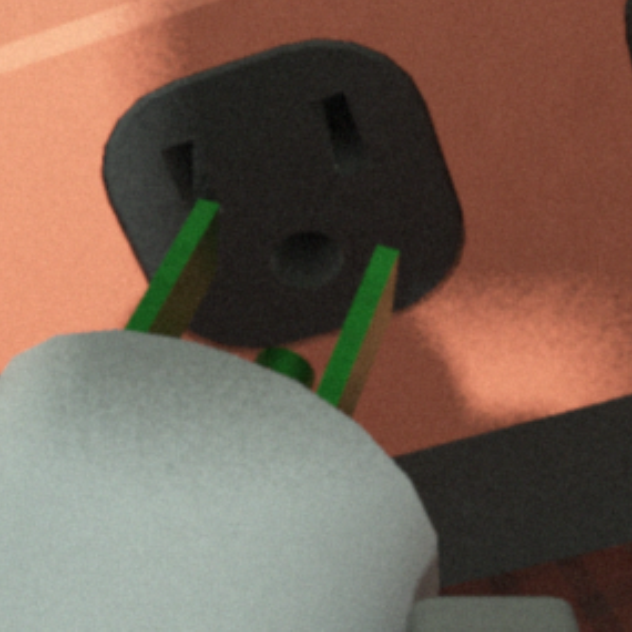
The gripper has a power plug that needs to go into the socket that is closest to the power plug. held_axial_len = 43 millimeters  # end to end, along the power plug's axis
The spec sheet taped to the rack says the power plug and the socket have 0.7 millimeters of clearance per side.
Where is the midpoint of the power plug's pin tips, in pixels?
(291, 309)
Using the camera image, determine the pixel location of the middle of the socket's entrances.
(285, 207)
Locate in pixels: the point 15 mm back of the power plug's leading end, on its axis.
(220, 460)
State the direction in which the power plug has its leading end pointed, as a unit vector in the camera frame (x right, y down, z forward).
[0.40, -0.55, 0.74]
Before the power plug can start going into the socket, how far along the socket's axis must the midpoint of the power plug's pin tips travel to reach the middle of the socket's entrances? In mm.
17 mm
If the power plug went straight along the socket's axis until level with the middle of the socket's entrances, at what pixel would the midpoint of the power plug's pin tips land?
(273, 173)
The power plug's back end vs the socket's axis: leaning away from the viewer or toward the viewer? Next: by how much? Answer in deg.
1° away
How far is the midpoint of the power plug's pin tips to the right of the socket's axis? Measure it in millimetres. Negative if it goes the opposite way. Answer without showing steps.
-1
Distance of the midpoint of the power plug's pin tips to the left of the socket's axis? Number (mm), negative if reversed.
1
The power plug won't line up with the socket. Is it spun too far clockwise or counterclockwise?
It's spun 22° too far clockwise.
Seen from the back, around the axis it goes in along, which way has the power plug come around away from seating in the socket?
Clockwise
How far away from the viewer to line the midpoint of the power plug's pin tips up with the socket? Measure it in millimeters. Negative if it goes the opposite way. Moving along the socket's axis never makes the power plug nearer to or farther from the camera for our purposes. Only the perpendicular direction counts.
3
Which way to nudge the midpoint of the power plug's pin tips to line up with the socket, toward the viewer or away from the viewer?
Away
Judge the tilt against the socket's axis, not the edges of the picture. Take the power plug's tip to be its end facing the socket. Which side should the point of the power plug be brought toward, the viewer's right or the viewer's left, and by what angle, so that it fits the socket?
The viewer's left, 23°
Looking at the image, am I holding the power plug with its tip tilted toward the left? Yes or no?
No
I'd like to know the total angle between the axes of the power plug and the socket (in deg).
23
